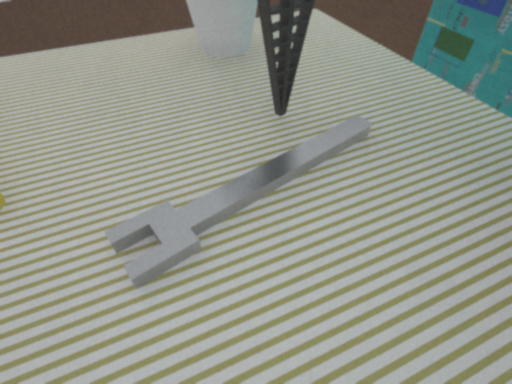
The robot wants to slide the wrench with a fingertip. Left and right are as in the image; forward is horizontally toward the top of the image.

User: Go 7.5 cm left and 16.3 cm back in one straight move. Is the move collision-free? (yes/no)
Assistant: no
